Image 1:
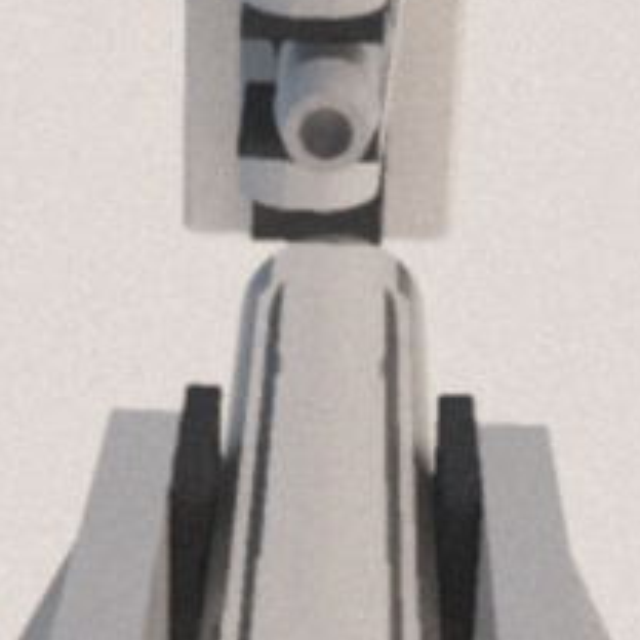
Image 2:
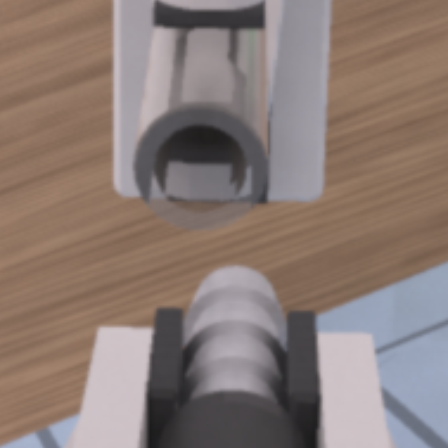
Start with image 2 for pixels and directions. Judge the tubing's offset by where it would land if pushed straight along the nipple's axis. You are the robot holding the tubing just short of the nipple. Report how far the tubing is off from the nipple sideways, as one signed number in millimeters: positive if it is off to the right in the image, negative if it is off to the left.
-4 mm
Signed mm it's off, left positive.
4 mm
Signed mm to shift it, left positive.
-4 mm
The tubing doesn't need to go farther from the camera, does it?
Yes, it does.
